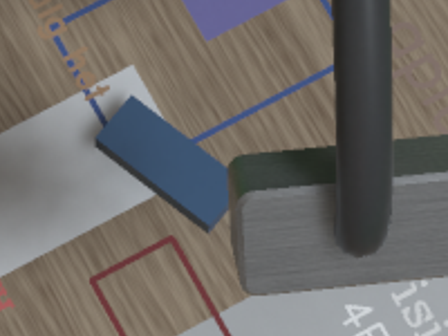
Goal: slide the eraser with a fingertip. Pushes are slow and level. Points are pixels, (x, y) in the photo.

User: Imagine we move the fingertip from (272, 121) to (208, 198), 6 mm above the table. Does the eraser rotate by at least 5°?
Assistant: Yes

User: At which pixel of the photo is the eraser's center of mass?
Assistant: (169, 164)
